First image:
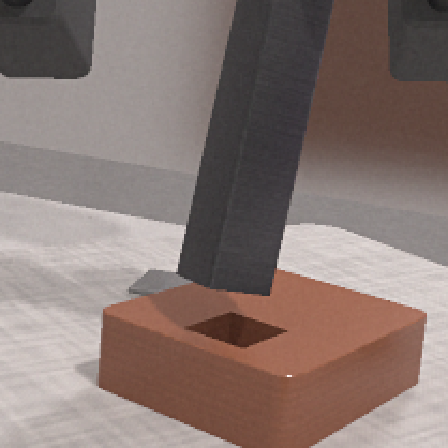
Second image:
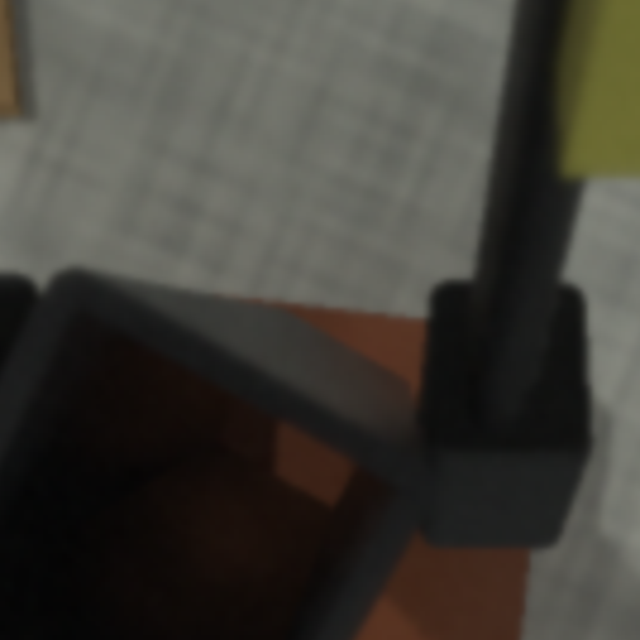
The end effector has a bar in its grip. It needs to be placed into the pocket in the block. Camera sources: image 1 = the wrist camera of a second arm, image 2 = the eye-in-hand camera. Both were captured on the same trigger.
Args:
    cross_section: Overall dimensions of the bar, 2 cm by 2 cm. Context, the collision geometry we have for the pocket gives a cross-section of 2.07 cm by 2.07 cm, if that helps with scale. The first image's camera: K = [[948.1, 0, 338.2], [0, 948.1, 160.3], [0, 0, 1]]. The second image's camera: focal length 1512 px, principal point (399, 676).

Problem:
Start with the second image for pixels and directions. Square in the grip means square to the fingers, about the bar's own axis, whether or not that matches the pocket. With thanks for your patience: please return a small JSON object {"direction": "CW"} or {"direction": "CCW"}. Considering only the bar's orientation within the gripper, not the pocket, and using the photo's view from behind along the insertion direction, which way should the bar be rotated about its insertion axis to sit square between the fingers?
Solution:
{"direction": "CCW"}

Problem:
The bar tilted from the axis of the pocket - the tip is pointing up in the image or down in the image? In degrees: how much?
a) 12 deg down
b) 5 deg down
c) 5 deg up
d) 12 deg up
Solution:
d

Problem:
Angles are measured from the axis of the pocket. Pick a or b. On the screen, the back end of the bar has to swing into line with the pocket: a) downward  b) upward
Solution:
b

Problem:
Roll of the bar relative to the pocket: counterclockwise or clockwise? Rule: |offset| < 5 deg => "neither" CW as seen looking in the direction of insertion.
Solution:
clockwise

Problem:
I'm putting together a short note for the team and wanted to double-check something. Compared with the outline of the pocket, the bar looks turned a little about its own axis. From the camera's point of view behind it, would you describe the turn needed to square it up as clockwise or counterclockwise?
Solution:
Counterclockwise

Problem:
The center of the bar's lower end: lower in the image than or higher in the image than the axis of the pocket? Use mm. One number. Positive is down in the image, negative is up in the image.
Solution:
-1

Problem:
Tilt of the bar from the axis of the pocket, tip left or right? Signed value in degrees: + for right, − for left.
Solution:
1

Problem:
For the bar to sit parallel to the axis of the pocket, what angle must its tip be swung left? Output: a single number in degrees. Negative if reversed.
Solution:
1

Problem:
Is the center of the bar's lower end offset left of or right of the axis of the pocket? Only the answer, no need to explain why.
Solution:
right

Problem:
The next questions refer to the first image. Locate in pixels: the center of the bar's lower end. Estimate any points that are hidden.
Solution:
(222, 284)

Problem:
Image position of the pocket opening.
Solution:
(236, 329)

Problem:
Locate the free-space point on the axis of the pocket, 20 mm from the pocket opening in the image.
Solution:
(243, 258)

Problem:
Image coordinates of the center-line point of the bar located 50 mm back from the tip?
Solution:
(261, 106)

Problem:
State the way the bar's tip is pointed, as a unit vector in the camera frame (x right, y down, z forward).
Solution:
[-0.21, 0.98, -0.03]

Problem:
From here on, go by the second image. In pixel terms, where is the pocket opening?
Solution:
(271, 435)

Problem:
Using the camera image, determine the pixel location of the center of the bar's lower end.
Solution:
(307, 415)

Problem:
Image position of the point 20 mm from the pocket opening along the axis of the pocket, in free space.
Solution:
(261, 411)

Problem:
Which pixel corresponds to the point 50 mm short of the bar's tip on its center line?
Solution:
(276, 444)

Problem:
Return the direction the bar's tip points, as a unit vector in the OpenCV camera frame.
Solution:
[0.00, -0.22, 0.98]

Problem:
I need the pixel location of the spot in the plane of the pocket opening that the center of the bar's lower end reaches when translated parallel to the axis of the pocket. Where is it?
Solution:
(310, 429)

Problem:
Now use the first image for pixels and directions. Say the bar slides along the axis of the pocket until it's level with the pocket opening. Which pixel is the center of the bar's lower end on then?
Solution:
(218, 325)

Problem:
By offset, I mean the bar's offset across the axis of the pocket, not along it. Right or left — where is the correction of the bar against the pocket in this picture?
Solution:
Right

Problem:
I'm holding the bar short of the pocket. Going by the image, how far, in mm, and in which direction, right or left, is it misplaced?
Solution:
5 mm, left
